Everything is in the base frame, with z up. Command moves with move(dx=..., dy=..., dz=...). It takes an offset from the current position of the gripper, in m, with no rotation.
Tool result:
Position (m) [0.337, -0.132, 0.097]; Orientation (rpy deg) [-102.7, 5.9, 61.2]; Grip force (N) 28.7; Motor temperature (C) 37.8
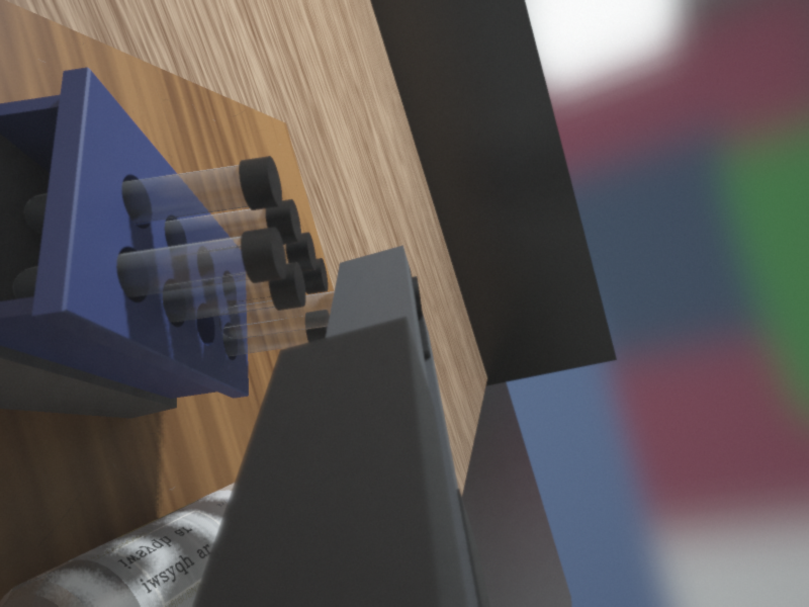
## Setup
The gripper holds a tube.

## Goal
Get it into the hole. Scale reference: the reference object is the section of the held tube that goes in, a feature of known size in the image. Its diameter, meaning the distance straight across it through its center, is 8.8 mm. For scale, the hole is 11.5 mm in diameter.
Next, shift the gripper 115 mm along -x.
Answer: move(dx=-0.115, dy=0.000, dz=0.000)
